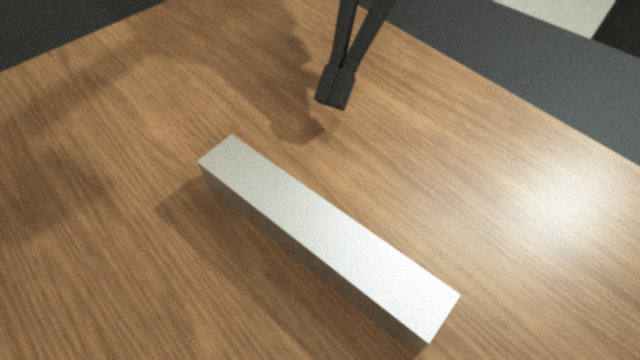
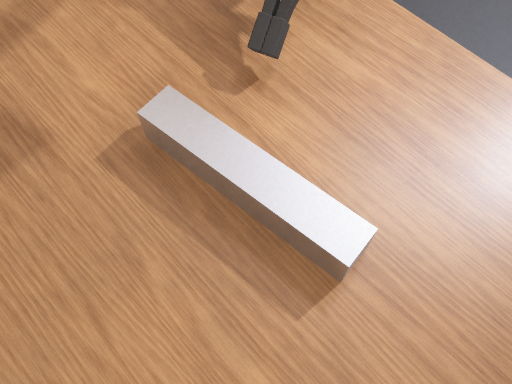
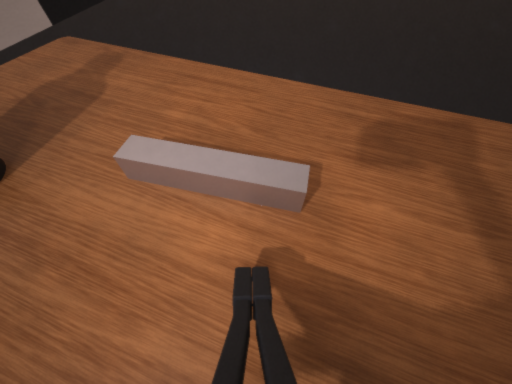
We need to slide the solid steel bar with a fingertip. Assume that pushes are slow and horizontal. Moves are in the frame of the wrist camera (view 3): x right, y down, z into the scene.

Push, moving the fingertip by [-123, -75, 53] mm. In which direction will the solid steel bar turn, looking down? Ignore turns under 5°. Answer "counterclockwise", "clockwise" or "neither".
neither
